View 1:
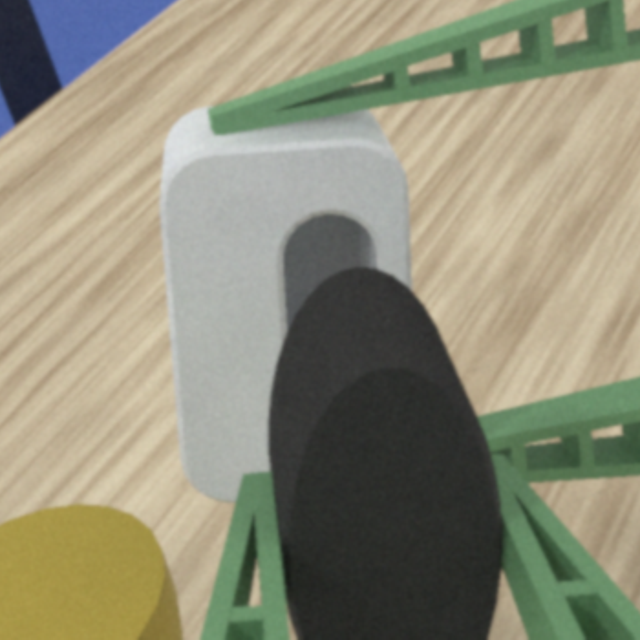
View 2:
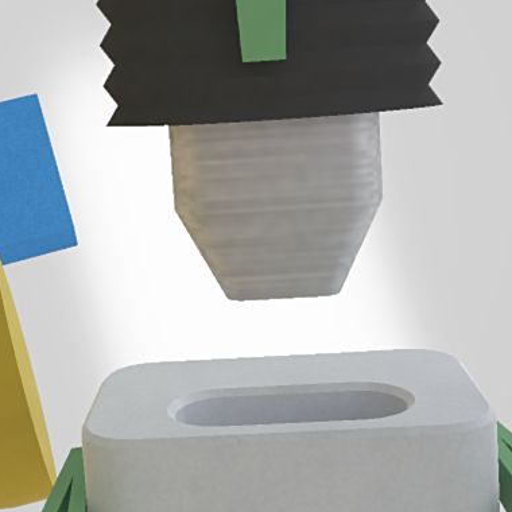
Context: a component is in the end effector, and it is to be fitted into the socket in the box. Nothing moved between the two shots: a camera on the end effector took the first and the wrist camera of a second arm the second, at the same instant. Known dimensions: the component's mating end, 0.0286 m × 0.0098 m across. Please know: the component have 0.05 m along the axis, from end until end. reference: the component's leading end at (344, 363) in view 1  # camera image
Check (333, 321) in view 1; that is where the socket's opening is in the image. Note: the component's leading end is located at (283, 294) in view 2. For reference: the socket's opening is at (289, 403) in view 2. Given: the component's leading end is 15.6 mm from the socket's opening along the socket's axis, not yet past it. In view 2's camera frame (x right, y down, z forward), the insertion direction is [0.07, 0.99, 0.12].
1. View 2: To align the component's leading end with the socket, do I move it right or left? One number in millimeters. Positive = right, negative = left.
0
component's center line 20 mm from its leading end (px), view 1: (361, 428)
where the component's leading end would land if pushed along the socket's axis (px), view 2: (289, 403)
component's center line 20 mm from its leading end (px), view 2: (274, 151)
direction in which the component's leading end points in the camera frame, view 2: [0.07, 0.99, 0.12]
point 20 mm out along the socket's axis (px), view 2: (281, 263)
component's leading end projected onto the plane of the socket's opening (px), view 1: (333, 321)
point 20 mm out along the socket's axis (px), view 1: (347, 376)
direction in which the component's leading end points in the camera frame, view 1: [-0.04, -0.25, 0.97]
